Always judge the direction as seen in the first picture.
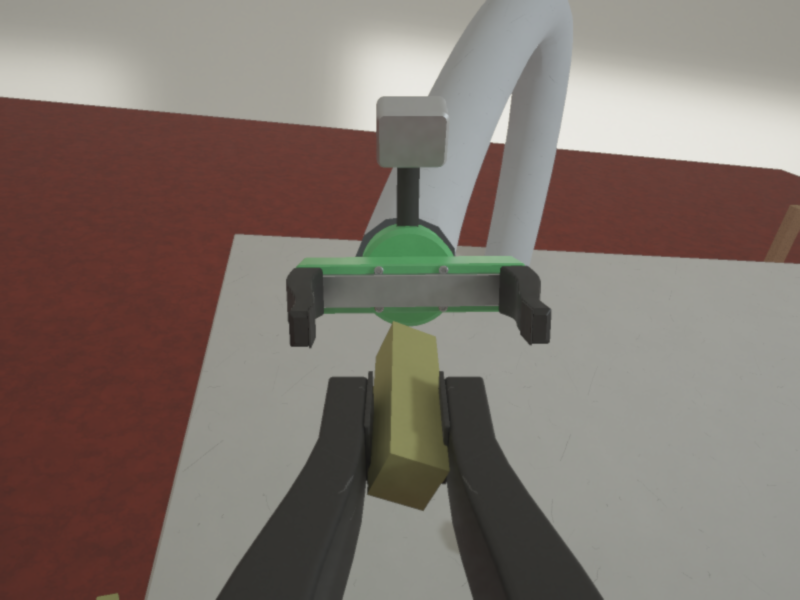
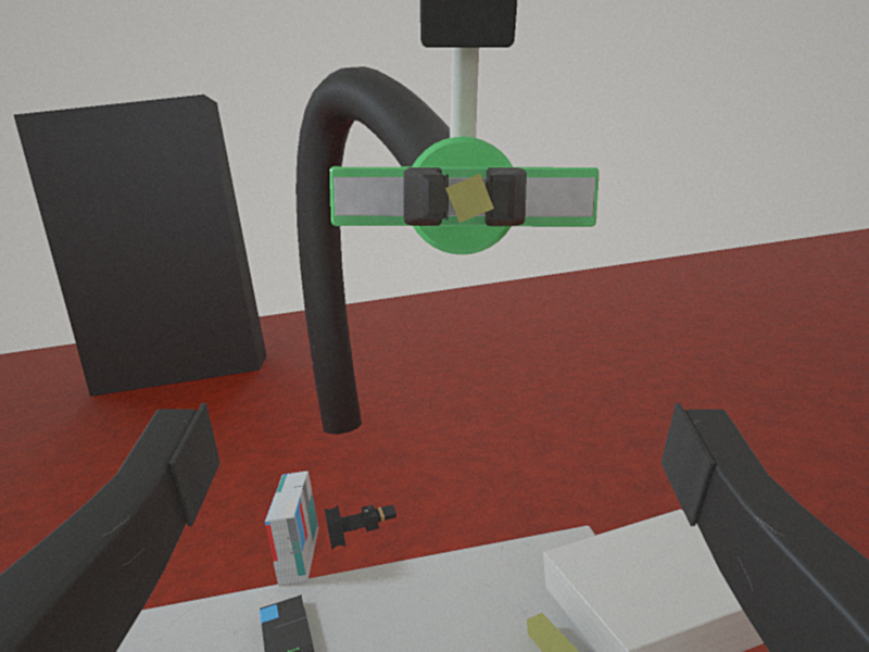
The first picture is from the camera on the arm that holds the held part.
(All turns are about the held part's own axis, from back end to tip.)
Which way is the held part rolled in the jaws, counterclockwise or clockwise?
Clockwise

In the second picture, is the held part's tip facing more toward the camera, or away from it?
Toward
